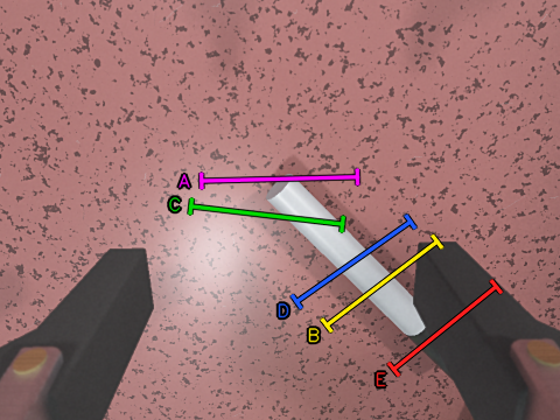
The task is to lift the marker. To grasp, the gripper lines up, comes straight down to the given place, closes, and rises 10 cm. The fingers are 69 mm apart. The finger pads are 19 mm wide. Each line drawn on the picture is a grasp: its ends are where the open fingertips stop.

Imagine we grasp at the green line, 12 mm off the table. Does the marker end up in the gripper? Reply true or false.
false
